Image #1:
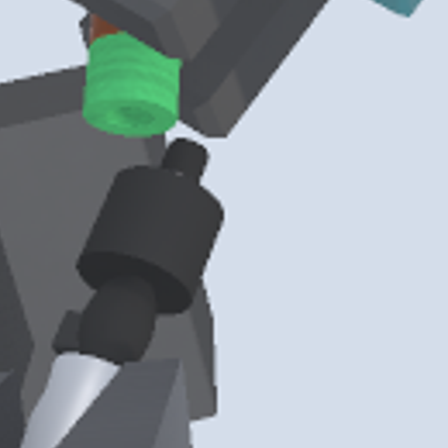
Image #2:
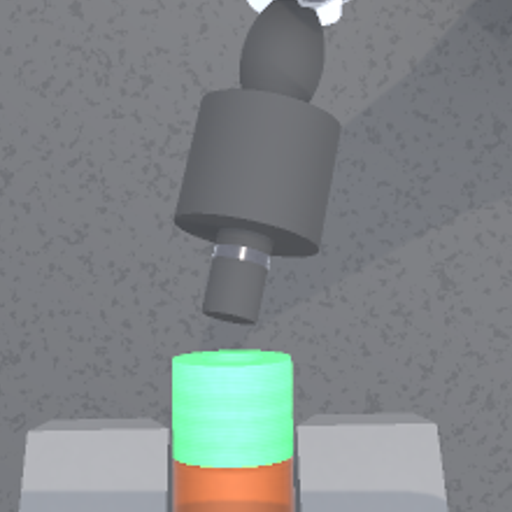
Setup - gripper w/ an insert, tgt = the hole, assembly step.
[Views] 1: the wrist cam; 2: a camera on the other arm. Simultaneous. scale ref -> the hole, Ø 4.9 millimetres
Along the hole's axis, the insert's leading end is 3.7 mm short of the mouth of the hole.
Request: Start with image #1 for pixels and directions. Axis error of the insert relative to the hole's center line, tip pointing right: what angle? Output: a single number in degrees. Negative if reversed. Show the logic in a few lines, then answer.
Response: Tip at (189, 150)
30 mm back along its center line: (80, 413)
If it were straight, that would be at (173, 442)
The difference has a component of 94.0 px left
At about 11.1 px/mm, that's 94.0 / 11.1 = 8.5 mm
Its back end leans asin(8.5 / 30) = 16° that way, so its tip points right
So: 16
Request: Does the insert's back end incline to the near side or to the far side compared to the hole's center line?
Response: Near side
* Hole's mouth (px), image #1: (130, 117)
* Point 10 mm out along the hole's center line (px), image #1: (123, 208)
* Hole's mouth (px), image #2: (232, 358)
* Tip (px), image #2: (229, 318)
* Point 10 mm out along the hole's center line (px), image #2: (230, 230)
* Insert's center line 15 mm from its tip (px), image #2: (267, 130)
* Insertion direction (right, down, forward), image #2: [0.02, 0.99, -0.16]
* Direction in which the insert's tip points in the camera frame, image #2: [-0.20, 0.90, -0.39]
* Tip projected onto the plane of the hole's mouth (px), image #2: (229, 369)
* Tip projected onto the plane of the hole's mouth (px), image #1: (191, 117)
